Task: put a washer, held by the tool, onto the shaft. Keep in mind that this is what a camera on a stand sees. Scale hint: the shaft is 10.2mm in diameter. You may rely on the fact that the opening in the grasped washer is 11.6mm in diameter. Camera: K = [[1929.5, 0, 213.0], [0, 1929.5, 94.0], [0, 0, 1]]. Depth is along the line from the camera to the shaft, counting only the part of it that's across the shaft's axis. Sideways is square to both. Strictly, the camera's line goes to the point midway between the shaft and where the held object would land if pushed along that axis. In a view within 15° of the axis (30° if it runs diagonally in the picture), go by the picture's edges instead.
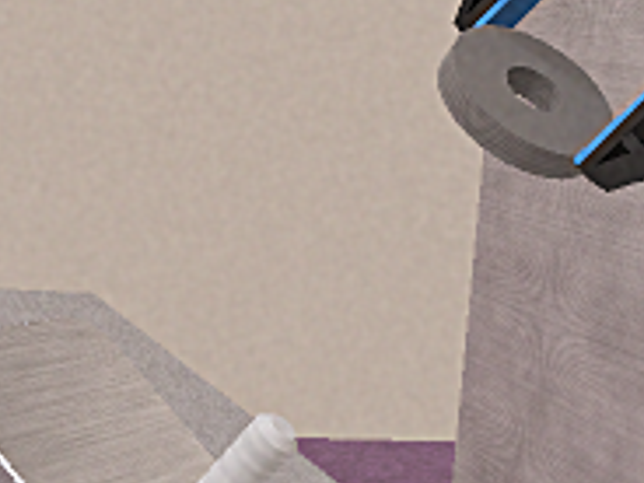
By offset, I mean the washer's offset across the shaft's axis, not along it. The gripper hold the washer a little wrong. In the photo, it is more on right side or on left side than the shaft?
Left side
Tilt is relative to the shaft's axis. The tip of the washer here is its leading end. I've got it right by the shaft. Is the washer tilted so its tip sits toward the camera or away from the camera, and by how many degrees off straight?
Tip away from the camera, 18°
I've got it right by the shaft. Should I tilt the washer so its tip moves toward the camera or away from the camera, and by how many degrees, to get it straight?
Tip toward the camera, 18°
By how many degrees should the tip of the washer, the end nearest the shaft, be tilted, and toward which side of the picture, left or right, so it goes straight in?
5° to the left
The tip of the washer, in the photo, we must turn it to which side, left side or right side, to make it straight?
left
